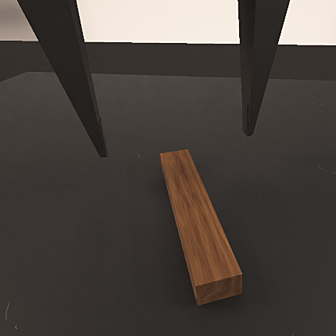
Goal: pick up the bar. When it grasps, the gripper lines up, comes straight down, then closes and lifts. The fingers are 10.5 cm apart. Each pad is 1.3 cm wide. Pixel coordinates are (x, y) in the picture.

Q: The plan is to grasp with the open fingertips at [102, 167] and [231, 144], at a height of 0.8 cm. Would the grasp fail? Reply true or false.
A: false
